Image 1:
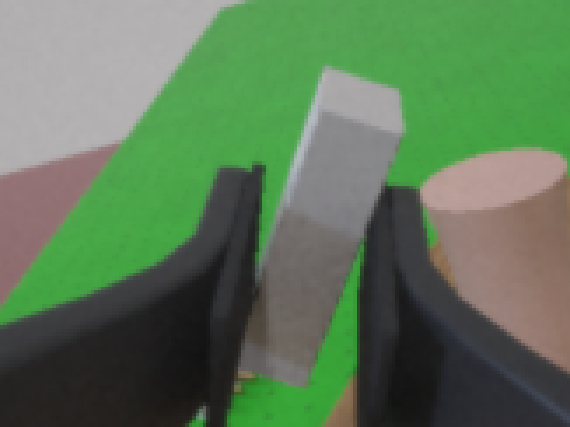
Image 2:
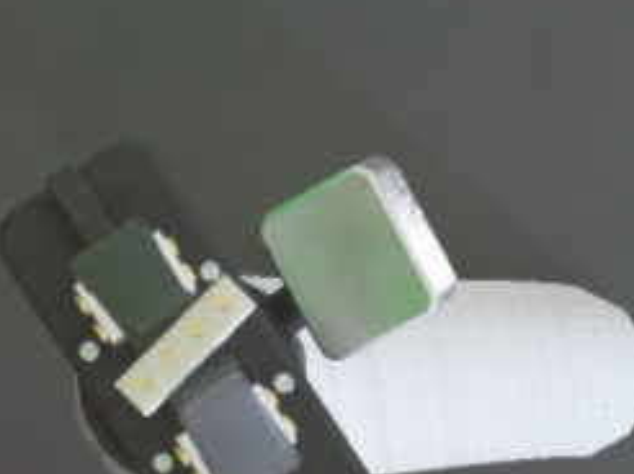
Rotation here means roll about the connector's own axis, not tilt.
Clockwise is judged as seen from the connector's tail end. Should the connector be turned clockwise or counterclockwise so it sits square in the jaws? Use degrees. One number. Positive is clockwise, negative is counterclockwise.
-11.8
